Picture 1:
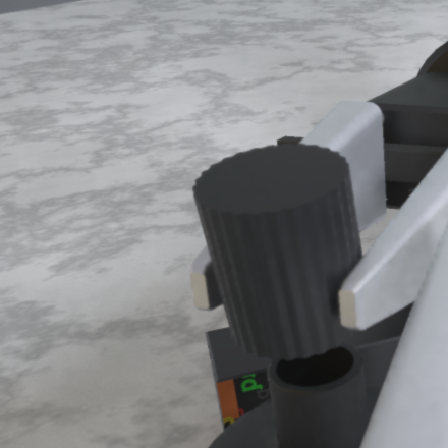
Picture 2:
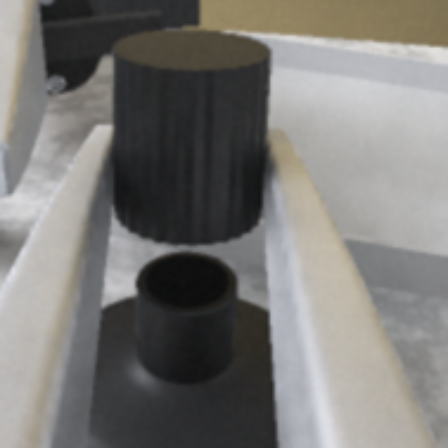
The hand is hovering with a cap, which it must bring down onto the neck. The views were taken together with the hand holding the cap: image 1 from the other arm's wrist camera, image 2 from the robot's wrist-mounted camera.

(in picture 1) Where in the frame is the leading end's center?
x=301, y=314
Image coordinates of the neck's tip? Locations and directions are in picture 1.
x=315, y=364
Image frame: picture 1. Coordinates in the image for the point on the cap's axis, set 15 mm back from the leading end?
x=287, y=247
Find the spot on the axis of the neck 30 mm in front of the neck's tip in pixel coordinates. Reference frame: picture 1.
x=298, y=225
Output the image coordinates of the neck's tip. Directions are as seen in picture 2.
x=187, y=280
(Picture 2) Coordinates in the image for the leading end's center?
x=188, y=211
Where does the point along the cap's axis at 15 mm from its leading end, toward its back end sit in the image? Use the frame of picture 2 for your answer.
x=190, y=130
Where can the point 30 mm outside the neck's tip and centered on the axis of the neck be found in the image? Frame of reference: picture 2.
x=190, y=133
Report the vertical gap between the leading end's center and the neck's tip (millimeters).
13
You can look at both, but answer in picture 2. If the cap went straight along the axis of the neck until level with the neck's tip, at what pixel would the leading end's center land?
x=186, y=270
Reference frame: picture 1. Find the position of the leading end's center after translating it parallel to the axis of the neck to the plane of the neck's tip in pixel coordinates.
x=308, y=373
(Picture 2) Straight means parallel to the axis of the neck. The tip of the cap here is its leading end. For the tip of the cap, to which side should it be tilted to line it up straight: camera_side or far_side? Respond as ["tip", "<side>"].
["tip", "far_side"]
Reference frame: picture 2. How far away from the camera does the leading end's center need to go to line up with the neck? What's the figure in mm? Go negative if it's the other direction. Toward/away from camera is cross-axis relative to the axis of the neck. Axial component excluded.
-3
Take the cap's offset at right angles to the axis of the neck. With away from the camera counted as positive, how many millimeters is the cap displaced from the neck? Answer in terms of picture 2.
3 mm
